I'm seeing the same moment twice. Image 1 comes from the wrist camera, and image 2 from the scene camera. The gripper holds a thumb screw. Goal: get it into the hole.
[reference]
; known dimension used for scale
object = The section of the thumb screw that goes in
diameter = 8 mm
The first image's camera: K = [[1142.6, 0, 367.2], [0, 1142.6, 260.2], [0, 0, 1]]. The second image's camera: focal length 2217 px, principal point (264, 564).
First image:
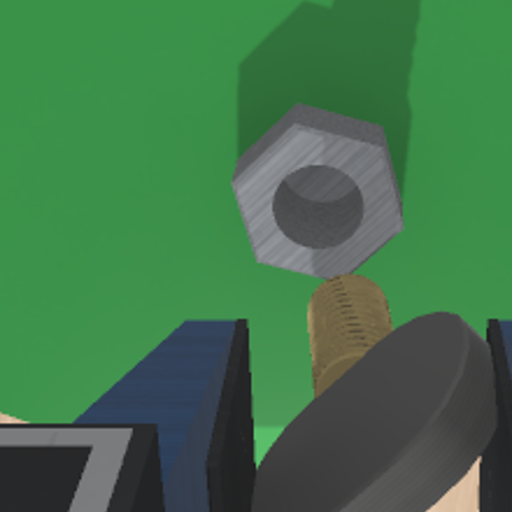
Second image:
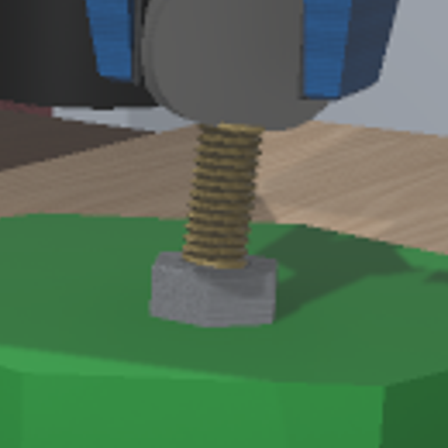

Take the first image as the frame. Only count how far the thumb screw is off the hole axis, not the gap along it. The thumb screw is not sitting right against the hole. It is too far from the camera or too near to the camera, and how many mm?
Too far from the camera, by 9.7 mm.
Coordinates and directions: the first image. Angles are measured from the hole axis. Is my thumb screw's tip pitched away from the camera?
Yes.
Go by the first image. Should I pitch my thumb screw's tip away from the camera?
No.
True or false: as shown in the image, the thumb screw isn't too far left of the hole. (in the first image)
True
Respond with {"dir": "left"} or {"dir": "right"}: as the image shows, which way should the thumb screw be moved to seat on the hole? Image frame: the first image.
{"dir": "left"}
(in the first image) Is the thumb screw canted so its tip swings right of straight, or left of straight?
Left
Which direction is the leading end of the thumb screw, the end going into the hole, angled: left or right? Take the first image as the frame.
left
